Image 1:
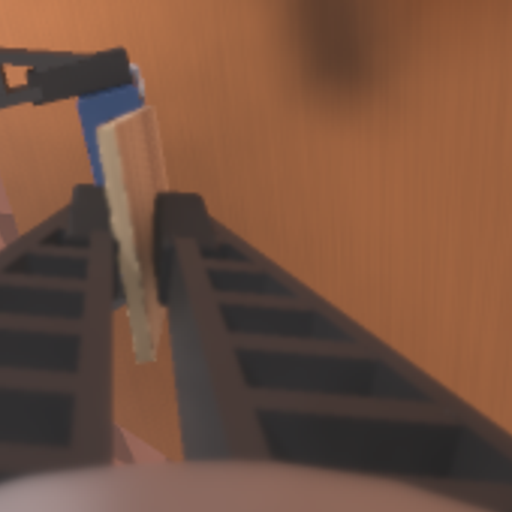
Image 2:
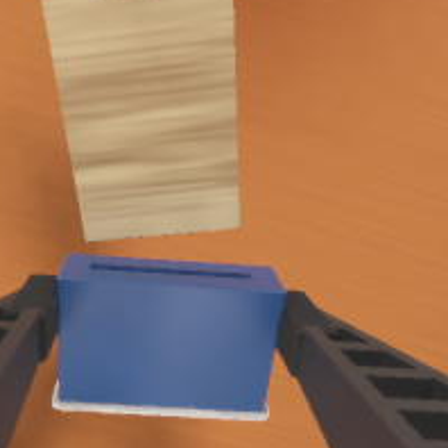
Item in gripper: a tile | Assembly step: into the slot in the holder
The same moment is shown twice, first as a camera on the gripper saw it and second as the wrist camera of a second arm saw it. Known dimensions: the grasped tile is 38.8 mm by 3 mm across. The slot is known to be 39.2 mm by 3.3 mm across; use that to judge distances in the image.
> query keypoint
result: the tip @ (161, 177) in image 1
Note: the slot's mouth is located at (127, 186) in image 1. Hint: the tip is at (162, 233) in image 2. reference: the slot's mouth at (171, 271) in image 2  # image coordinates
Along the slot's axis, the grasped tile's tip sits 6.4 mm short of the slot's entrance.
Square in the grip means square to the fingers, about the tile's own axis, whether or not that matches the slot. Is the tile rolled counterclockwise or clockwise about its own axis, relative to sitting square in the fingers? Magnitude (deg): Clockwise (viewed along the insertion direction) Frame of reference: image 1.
Counterclockwise, 15°
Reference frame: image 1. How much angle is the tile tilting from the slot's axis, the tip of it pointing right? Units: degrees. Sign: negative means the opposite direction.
6
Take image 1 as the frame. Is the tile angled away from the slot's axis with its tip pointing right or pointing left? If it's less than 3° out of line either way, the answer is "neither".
Right
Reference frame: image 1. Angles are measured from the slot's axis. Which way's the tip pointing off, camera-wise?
Away from the camera.
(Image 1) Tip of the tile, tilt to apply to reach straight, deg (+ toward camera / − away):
10°
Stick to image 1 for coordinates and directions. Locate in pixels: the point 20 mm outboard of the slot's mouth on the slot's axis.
(128, 210)
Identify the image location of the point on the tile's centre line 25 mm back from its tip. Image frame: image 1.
(153, 192)
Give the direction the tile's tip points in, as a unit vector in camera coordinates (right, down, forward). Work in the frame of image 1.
[0.15, -0.18, 0.97]
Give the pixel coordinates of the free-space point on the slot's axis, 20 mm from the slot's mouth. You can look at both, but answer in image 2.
(178, 188)
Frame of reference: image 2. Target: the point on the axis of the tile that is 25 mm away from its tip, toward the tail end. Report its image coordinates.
(151, 131)
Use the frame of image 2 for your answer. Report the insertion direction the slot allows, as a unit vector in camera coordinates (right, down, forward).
[-0.07, 0.90, 0.42]
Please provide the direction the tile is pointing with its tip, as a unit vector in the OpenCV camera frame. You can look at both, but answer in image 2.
[0.11, 0.86, 0.50]
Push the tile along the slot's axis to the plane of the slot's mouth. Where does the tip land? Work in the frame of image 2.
(160, 257)
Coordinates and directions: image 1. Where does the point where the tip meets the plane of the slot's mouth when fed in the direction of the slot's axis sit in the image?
(159, 171)
